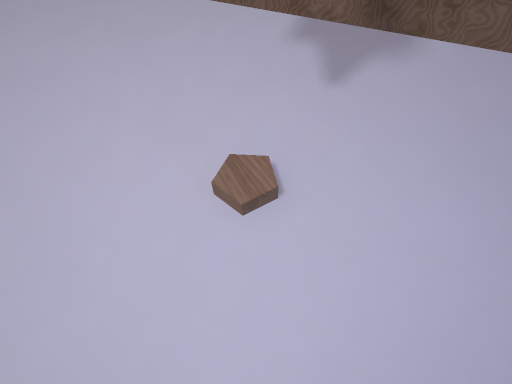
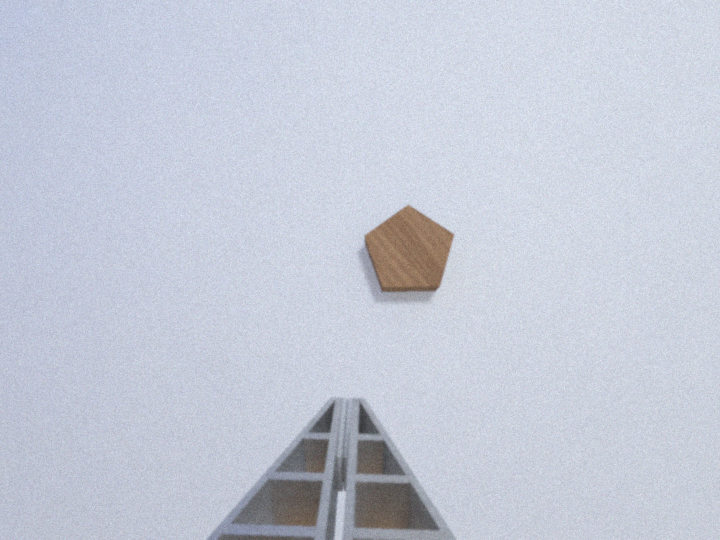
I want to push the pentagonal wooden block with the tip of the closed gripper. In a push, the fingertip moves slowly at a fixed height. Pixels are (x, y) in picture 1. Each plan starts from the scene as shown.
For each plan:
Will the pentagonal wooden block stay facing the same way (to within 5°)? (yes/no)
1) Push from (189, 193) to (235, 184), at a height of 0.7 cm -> yes
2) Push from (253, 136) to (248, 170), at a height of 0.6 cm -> yes
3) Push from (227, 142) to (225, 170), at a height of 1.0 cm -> no
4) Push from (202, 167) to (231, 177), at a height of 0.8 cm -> yes
